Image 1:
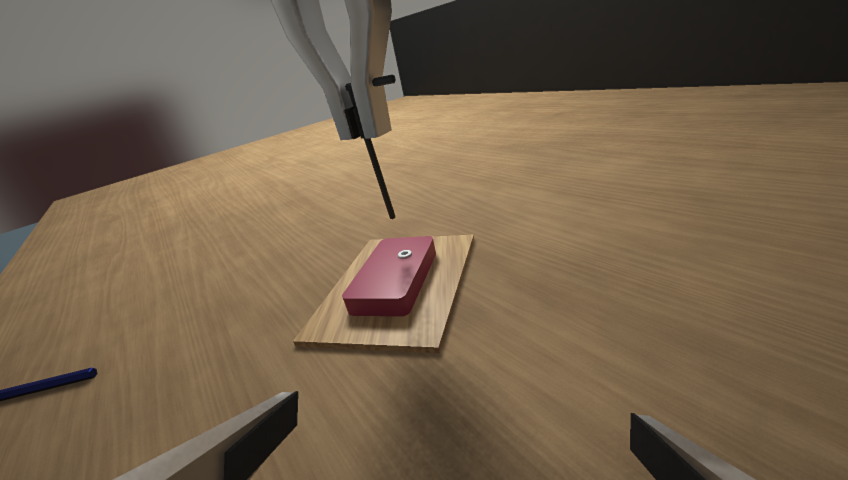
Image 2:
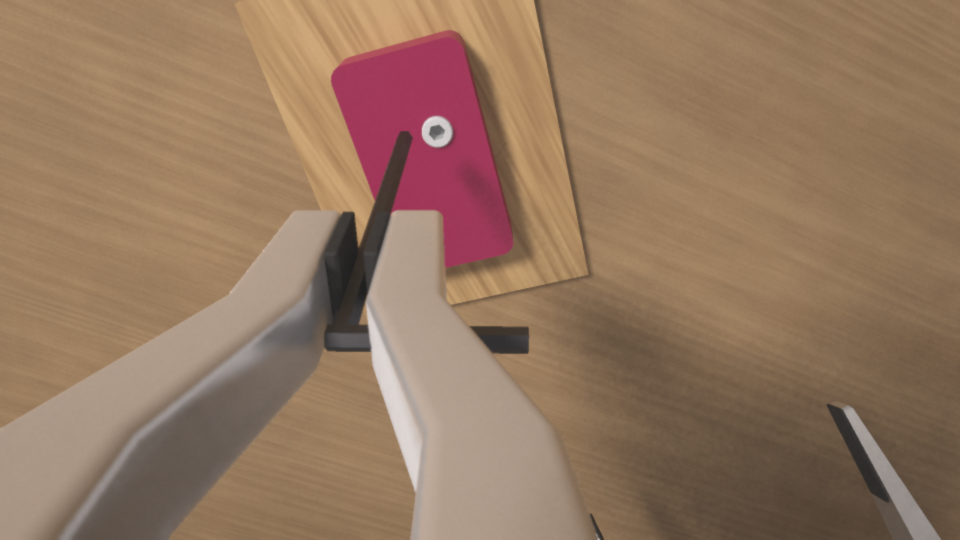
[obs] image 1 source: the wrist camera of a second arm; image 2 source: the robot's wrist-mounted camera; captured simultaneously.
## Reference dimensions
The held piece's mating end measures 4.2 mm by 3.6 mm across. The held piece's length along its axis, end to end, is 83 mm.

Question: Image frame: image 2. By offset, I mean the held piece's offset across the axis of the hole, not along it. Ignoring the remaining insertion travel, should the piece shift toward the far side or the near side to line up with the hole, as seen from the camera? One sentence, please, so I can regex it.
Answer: It should shift toward the far side.
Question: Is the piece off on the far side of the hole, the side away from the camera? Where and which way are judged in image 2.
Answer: No
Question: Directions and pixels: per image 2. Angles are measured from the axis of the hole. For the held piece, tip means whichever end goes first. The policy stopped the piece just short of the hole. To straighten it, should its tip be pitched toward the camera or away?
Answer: Its tip should be pitched away from the camera.
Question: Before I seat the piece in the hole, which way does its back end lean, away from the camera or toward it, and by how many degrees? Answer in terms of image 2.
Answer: Away from the camera, by 4 degrees.
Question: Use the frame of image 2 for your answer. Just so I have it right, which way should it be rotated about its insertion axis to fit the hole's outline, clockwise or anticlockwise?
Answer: Anticlockwise
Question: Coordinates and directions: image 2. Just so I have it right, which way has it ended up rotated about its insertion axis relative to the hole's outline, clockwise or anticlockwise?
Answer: Clockwise
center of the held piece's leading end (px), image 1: (392, 218)
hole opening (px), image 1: (404, 253)
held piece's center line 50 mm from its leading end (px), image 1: (368, 142)
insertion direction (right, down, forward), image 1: [0.19, 0.87, 0.45]
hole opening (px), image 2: (437, 132)
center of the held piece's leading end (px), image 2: (405, 137)
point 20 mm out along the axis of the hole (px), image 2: (432, 155)
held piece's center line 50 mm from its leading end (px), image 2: (373, 235)
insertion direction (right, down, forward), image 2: [0.00, -0.50, 0.87]
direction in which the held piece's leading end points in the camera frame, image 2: [0.02, -0.55, 0.83]
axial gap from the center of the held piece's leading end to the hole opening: 2.2 cm
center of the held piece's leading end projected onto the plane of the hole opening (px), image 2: (413, 113)
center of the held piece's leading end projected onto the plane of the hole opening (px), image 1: (400, 247)
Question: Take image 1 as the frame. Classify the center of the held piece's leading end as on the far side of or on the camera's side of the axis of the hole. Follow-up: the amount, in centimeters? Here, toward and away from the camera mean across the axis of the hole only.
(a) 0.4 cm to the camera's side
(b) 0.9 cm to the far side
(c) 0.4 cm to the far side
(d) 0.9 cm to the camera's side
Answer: b
